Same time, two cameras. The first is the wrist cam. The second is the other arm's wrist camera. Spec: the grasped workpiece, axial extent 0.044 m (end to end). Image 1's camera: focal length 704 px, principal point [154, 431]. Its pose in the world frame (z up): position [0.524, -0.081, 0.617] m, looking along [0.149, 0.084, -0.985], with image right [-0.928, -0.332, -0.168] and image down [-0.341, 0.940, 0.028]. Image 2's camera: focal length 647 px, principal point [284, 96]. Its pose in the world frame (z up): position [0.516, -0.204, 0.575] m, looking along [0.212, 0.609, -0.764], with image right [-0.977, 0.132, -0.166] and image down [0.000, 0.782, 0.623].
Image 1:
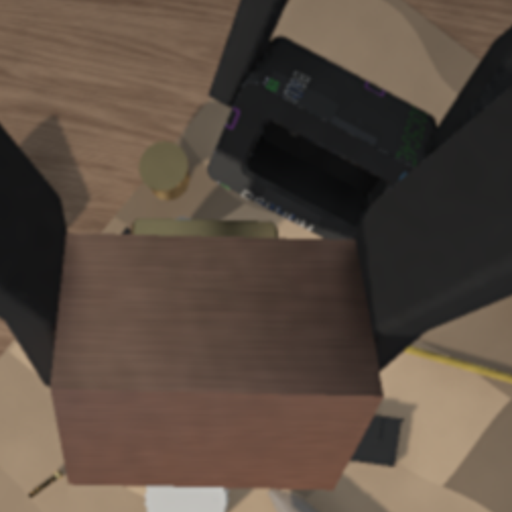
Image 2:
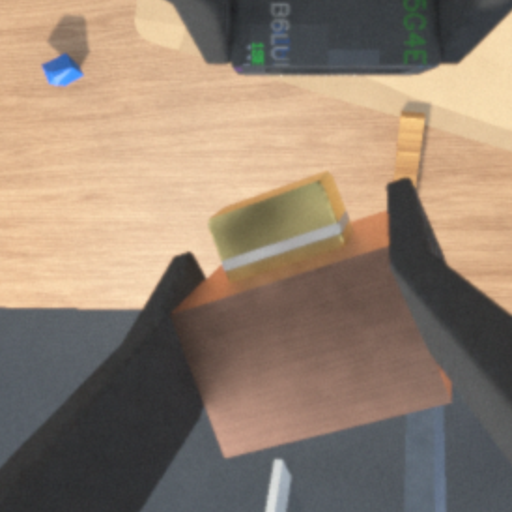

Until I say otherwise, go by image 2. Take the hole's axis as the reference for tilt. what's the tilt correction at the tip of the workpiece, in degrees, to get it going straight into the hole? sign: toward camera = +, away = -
-2°

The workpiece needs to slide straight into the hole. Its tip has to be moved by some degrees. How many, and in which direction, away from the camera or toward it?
2 degrees, away from the camera.

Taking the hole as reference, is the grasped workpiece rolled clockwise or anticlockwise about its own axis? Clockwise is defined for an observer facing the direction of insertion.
Anticlockwise

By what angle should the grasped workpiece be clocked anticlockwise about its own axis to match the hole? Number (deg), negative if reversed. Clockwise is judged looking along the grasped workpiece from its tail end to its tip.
-15

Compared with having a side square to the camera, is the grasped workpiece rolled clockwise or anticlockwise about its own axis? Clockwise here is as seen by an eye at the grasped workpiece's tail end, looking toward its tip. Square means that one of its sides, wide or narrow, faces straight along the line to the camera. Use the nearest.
Anticlockwise

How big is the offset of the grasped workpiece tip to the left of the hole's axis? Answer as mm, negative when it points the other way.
14.0

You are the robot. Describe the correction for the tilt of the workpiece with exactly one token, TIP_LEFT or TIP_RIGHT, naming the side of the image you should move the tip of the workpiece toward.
TIP_RIGHT

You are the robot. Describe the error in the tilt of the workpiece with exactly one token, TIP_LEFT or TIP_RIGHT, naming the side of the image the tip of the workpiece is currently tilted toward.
TIP_LEFT

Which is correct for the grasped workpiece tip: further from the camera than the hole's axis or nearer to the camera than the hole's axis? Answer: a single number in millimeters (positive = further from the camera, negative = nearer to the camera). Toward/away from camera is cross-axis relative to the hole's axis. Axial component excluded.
6.1

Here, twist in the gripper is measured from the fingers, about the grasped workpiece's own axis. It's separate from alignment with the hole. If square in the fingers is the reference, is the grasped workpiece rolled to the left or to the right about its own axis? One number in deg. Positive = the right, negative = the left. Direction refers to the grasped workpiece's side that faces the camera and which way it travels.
0
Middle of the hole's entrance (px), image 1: [313, 177]
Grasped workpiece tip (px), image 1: [202, 241]
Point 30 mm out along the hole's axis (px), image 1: [276, 267]
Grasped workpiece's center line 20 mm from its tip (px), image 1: [204, 326]
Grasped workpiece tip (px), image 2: [268, 194]
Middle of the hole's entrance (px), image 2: [336, 71]
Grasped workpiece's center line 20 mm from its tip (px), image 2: [303, 284]
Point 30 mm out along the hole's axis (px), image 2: [337, 222]
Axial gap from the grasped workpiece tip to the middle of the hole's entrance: 25.1 mm
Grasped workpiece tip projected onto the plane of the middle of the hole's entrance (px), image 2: [268, 73]
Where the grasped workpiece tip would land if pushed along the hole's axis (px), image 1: [240, 172]

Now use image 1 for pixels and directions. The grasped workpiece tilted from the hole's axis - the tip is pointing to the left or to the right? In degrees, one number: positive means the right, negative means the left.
-21

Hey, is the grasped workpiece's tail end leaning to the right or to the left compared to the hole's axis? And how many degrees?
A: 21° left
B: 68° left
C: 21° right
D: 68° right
C
